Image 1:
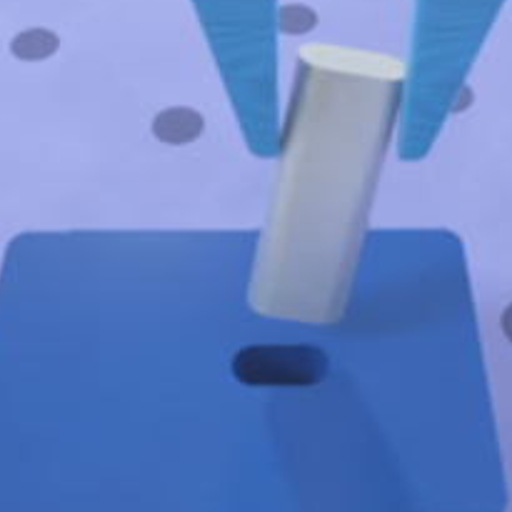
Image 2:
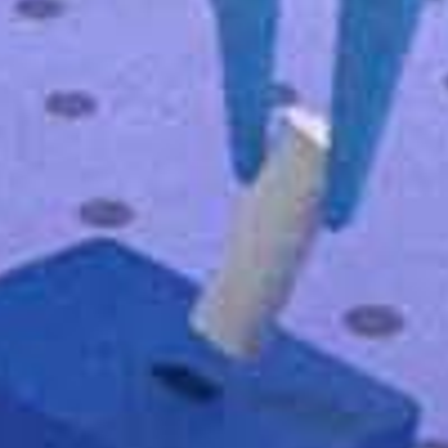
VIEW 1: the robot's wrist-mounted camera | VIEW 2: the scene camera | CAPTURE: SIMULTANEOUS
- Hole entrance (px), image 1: [280, 364]
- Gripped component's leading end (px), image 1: [295, 304]
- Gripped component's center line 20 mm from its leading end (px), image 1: [318, 207]
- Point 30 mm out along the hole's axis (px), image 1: [279, 246]
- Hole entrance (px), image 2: [186, 382]
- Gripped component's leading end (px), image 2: [224, 339]
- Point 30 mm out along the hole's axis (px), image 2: [207, 241]
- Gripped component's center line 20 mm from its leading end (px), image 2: [266, 250]
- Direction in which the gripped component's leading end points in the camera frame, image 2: [-0.41, 0.87, 0.27]
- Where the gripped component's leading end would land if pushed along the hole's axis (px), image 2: [218, 377]
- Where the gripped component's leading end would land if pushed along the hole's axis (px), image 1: [295, 334]
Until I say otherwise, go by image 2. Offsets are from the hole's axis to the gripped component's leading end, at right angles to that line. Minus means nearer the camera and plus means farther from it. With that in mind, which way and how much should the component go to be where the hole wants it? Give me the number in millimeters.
-3 mm
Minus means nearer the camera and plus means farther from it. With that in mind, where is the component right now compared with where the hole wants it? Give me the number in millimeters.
+3 mm
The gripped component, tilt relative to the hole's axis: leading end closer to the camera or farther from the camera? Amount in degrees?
3.1° closer
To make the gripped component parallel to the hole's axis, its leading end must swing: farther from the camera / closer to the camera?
Farther
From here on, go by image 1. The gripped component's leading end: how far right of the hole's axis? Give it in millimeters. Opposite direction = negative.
+3
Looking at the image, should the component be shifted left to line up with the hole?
Yes
